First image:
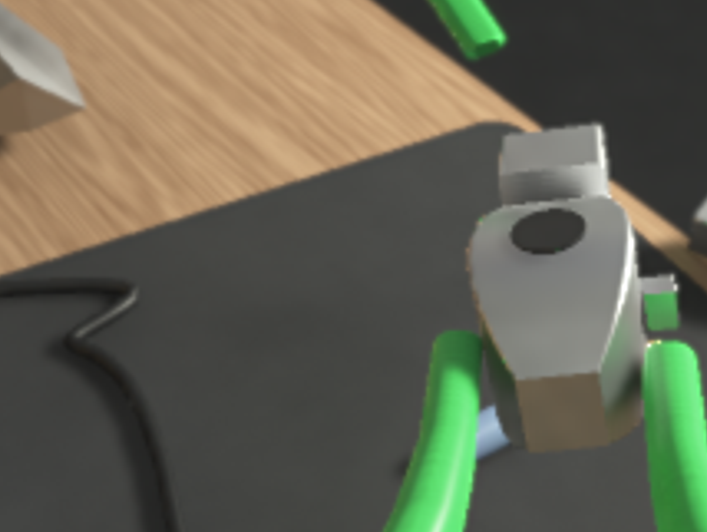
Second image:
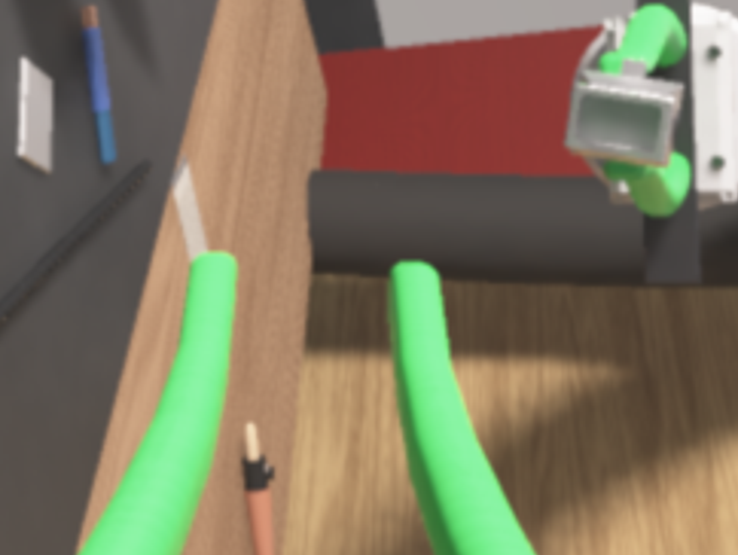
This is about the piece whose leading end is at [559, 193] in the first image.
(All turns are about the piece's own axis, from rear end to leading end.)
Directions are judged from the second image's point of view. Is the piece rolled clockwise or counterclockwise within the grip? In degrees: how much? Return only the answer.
11° clockwise

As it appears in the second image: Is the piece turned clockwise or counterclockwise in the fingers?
Clockwise

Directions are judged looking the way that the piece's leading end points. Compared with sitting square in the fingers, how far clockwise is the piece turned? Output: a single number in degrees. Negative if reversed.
-11
